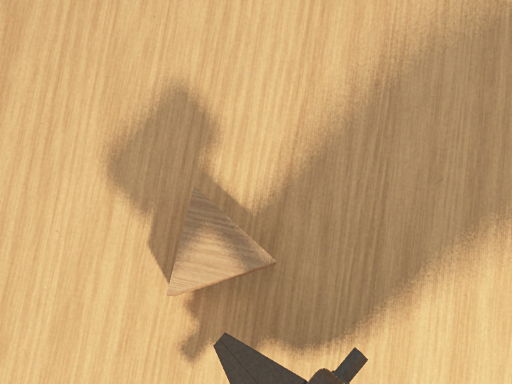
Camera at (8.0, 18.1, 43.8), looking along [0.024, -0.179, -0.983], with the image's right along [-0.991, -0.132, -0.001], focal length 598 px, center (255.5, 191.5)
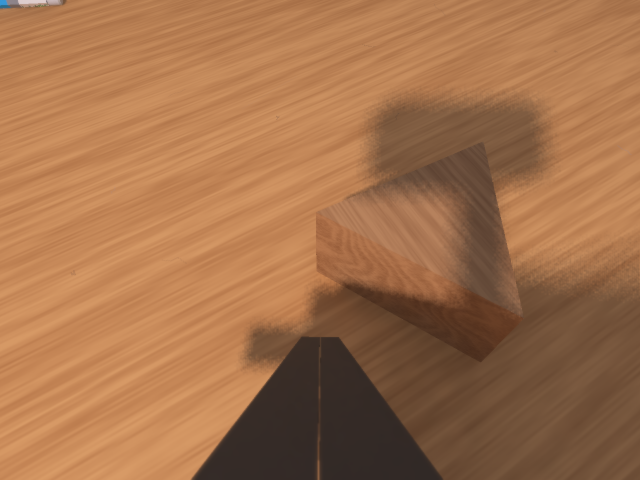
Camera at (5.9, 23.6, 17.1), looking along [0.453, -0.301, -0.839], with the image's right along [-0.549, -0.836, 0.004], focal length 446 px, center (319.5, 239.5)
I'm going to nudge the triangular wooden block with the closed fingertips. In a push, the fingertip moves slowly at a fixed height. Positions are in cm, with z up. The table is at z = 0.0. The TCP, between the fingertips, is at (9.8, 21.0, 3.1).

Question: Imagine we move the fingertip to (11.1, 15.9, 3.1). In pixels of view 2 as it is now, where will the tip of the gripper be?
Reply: (417, 251)

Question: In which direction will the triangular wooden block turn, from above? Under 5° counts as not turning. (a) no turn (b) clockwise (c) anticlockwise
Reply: a

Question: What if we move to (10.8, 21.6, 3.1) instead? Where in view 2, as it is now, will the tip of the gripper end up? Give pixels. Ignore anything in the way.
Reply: (286, 341)

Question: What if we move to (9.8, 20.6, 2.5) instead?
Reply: (330, 356)

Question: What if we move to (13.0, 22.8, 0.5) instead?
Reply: (234, 333)

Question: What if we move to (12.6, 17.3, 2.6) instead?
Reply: (360, 248)

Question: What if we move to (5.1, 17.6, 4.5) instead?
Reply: (523, 414)

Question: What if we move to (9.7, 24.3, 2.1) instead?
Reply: (232, 424)

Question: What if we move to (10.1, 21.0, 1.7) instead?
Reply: (315, 362)
